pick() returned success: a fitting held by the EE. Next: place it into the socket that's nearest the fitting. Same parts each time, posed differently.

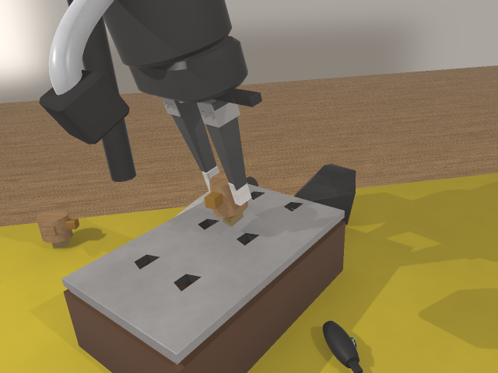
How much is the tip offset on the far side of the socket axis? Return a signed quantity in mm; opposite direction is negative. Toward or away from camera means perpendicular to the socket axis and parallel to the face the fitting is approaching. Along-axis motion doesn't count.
9.0
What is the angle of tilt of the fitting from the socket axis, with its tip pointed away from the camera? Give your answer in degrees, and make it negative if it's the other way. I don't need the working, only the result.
0.0
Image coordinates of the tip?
(232, 220)
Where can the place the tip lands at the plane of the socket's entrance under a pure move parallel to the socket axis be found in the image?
(233, 233)

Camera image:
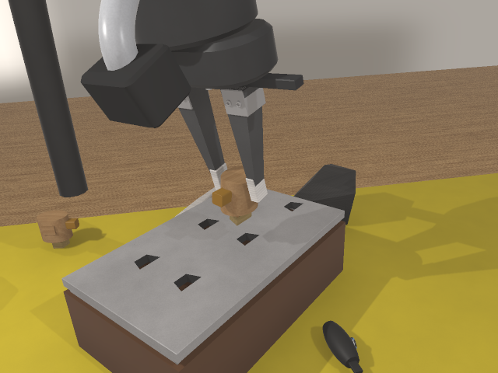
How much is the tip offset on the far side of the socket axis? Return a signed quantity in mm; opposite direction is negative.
-6.8
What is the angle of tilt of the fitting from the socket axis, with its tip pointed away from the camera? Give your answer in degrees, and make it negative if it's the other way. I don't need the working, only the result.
4.1
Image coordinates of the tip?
(239, 219)
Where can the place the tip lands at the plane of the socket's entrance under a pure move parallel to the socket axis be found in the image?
(240, 242)

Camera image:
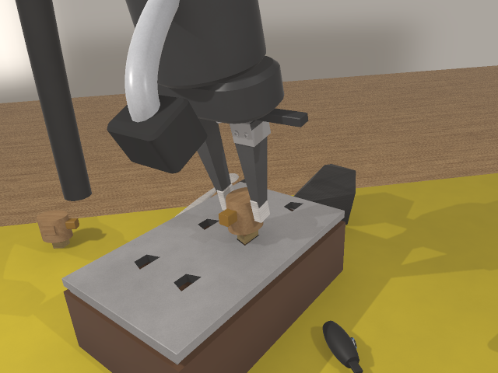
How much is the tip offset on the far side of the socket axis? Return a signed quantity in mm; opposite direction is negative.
0.0
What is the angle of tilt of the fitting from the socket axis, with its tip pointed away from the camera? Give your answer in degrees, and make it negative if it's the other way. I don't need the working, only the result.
0.0
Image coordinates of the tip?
(246, 237)
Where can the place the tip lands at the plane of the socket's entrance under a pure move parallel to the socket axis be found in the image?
(246, 238)

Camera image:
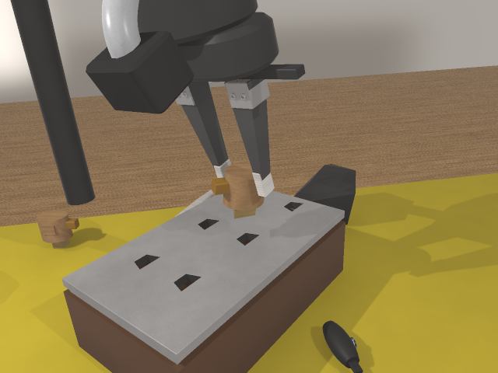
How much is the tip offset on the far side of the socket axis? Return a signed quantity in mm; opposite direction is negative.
-2.8
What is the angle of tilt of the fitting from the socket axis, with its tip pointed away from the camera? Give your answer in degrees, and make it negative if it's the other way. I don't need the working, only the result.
6.9
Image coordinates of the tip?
(242, 213)
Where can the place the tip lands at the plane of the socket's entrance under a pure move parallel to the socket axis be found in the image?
(243, 240)

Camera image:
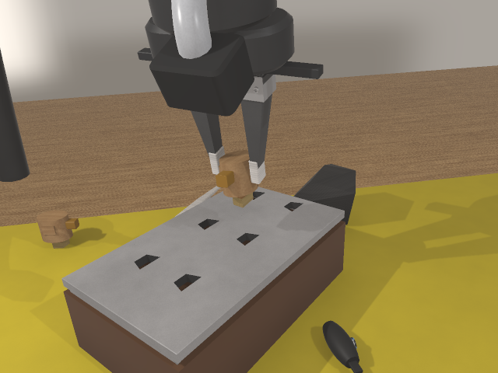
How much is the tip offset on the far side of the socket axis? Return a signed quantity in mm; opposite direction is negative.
4.6
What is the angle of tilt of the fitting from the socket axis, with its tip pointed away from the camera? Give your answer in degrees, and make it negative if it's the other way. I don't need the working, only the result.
-2.7
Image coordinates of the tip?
(242, 202)
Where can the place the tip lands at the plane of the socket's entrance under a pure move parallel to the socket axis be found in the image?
(244, 235)

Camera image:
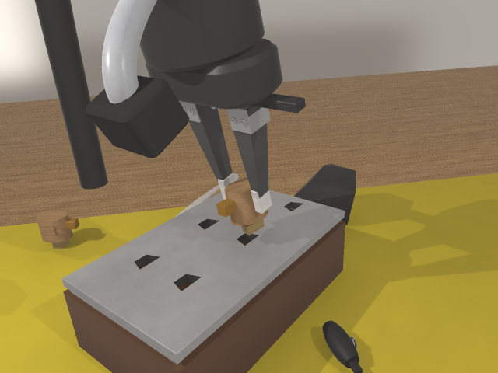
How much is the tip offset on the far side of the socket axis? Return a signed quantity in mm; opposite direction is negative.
-6.5
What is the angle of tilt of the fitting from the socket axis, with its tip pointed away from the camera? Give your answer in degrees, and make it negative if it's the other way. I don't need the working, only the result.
-3.0
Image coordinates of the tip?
(252, 229)
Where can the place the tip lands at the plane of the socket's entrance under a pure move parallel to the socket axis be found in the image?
(252, 241)

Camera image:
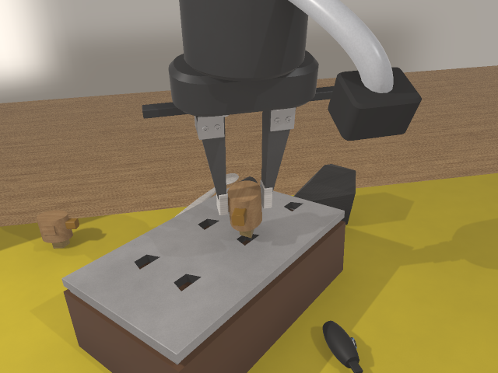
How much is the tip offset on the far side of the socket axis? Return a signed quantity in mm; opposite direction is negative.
3.9
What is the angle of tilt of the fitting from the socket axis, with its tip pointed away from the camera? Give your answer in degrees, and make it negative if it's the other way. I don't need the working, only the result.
5.4
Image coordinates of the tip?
(247, 231)
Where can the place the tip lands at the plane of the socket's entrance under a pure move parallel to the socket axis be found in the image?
(247, 235)

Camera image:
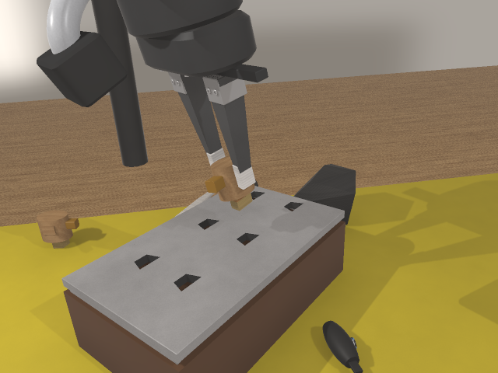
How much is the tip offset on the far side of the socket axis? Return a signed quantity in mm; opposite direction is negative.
4.6
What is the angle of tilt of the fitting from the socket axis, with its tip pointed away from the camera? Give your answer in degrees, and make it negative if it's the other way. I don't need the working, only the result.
-4.0
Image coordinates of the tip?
(241, 205)
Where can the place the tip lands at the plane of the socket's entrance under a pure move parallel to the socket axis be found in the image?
(243, 235)
